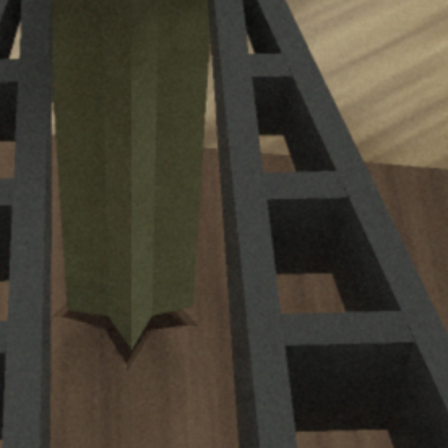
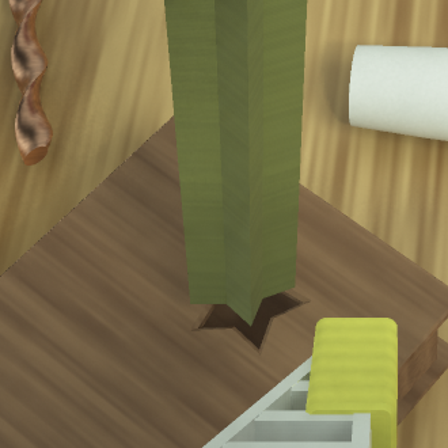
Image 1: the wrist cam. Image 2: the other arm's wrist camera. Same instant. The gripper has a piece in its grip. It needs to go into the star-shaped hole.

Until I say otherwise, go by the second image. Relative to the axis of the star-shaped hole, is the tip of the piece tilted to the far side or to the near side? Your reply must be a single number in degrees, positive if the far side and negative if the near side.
-6
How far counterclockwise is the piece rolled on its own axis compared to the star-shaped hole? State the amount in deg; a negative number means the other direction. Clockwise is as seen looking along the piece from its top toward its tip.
0
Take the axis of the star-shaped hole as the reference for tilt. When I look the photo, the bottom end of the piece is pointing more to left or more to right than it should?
left
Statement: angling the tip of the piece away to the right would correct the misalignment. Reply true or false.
true
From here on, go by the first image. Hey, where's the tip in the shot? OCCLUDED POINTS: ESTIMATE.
(129, 294)
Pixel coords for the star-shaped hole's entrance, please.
(125, 299)
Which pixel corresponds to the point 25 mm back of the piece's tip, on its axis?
(129, 182)
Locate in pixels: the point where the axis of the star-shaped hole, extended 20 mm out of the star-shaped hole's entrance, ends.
(155, 215)
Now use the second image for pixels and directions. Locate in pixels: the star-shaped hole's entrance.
(246, 298)
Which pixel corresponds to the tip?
(240, 286)
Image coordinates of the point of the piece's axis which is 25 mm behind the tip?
(237, 174)
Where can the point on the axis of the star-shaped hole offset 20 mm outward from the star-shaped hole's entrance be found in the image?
(227, 230)
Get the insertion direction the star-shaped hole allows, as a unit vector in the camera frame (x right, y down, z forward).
[0.00, 0.42, 0.91]
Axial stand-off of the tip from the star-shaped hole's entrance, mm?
2.9 mm
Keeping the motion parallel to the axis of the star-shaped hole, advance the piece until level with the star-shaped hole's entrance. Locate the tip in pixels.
(242, 295)
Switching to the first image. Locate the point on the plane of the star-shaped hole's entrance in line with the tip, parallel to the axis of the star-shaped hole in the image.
(125, 305)
